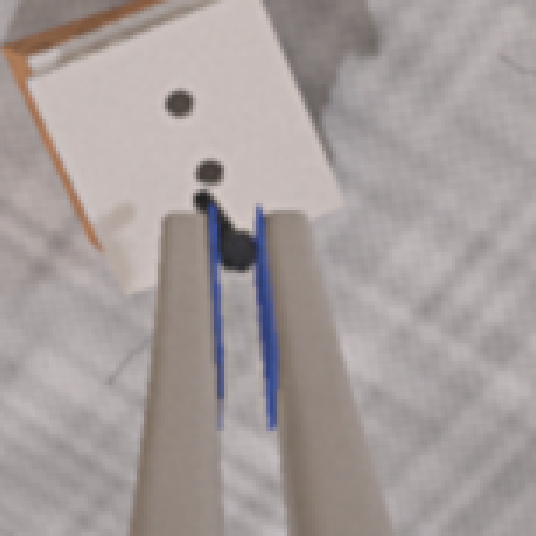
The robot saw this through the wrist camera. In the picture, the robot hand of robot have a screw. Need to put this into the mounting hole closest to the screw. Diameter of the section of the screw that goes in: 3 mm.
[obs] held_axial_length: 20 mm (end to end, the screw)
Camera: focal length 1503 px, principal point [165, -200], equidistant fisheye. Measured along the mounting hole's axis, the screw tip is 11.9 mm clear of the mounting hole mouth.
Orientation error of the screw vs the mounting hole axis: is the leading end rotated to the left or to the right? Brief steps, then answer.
Leading end at [202, 199]
20 mm back along its center line: [239, 255]
If it were straight, that would be at [218, 255]
The difference has a component of 20.4 px to the right
At about 8.52 px/mm, that's 20.4 / 8.52 = 2.4 mm
Its rear end leans asin(2.4 / 20) = 7° that way, so its leading end points to the left
Answer: Left
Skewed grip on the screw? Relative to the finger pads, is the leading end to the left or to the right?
Left
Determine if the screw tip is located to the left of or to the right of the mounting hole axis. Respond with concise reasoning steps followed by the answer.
Leading end at [202, 199], mounting hole at [210, 173]
Gap along the axis ≈ 11.9 mm
Pushed straight in, it lands at [194, 171]
Its miss has a component of 14.1 px to the left
Scale that way ≈ 7.27 px/mm
Offset = 14.1 / 7.27 = 1.9 mm
Answer: Left
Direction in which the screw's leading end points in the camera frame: [-0.19, -0.08, 0.98]
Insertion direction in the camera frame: [-0.07, -0.07, 1.00]
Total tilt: 7 degrees
